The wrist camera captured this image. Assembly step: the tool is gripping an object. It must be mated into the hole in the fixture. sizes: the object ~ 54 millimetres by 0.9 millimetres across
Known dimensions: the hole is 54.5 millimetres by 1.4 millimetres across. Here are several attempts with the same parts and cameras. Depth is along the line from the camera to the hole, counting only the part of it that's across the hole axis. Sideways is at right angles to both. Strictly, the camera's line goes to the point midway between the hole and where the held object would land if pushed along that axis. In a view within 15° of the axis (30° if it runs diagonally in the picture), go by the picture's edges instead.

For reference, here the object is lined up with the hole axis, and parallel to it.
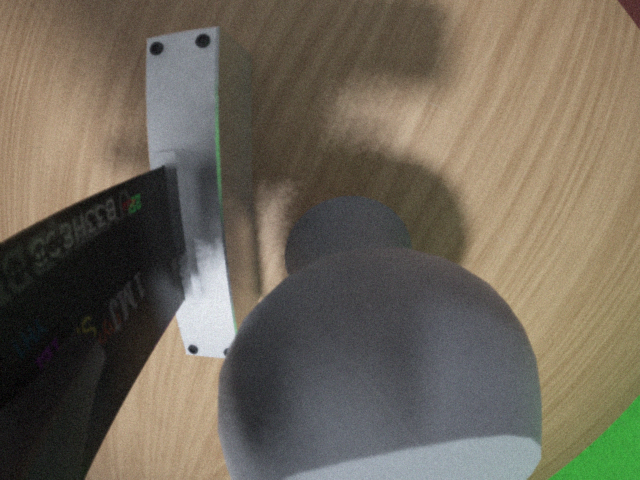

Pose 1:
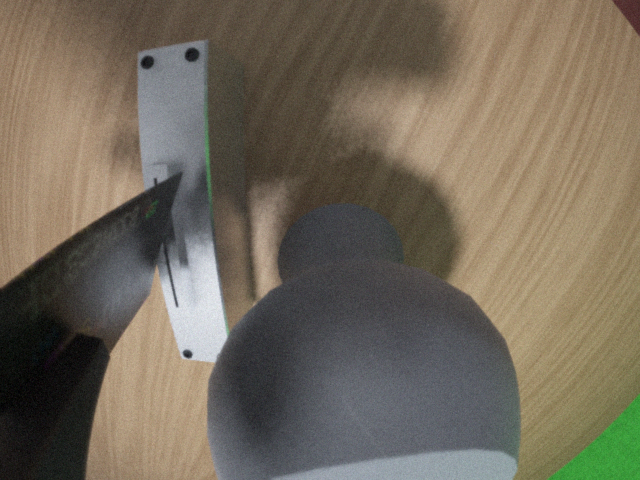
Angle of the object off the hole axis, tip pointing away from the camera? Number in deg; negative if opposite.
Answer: 3
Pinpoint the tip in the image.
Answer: (162, 238)
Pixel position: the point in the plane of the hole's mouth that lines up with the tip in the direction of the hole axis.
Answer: (163, 237)

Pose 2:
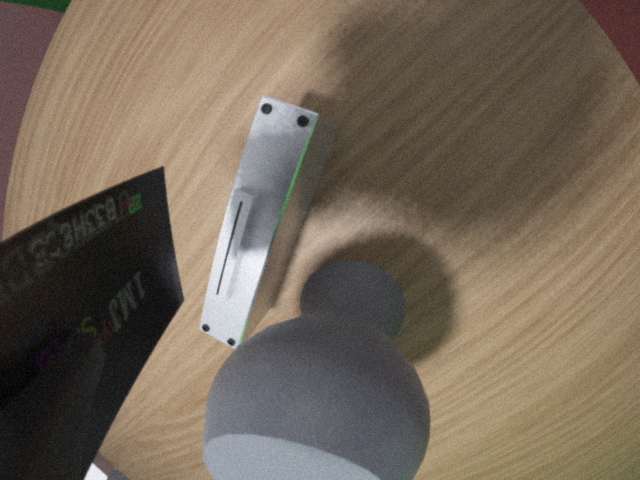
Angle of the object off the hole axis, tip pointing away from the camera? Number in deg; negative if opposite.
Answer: 10
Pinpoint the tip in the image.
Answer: (172, 238)
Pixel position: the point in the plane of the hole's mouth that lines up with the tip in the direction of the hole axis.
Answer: (224, 214)

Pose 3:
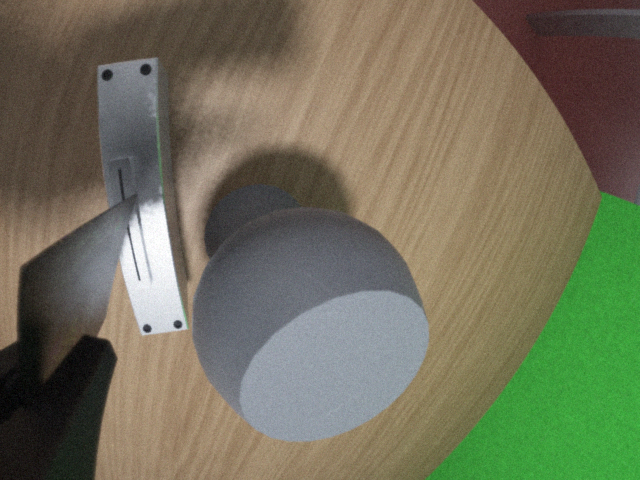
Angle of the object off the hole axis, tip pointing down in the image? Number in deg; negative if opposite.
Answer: 7
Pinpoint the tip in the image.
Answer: (117, 258)
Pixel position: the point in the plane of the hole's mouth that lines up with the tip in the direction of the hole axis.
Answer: (128, 237)

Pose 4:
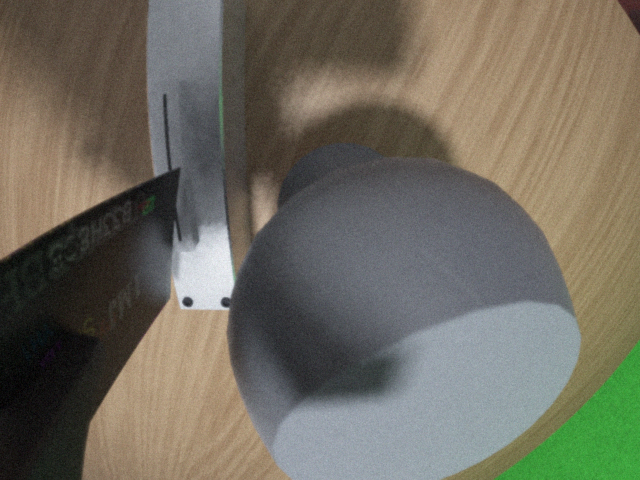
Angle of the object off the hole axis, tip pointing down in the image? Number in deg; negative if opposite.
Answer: 3
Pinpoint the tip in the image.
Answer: (172, 238)
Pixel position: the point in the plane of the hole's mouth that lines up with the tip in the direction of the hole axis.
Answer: (175, 234)

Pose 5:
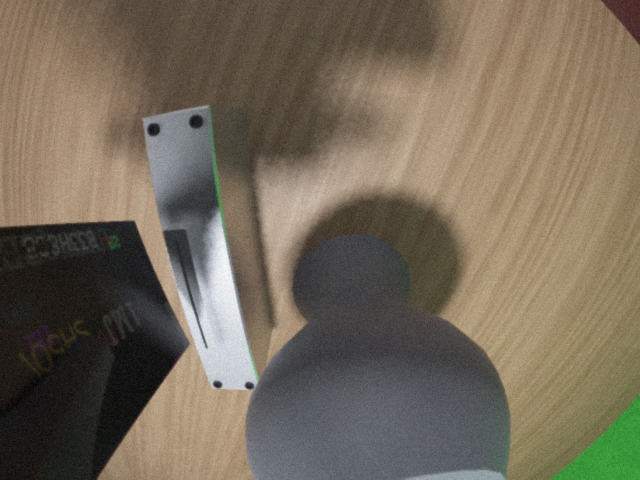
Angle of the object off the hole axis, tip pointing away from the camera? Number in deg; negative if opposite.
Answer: 17
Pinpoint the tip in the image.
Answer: (159, 283)
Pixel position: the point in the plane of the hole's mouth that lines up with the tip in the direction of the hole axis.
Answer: (167, 274)

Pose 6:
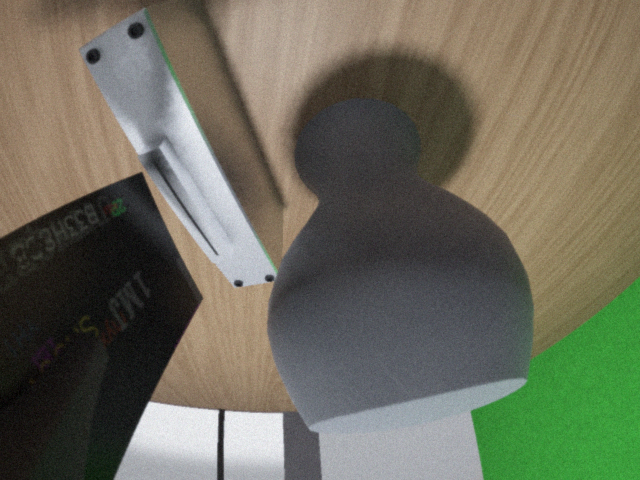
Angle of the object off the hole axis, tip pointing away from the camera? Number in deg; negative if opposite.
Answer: 22
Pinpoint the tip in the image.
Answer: (171, 238)
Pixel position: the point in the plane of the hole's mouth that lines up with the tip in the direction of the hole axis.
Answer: (179, 212)
